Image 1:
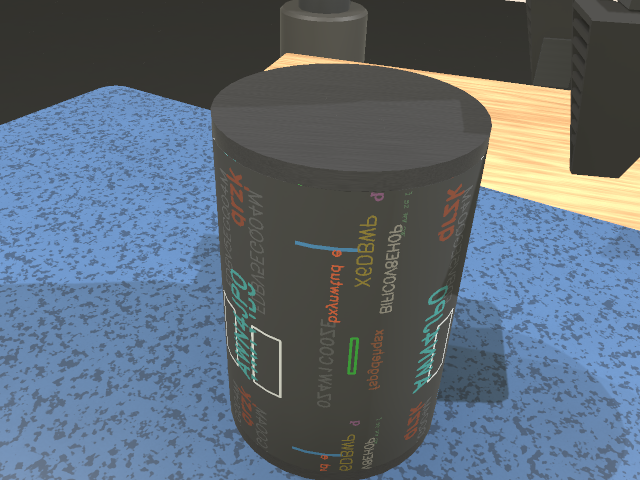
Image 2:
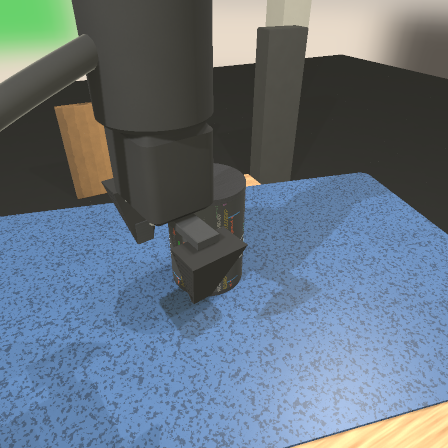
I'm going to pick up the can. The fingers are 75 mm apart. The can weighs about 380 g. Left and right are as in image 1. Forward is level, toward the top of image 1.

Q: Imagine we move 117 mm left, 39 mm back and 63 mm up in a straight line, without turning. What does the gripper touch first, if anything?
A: The can
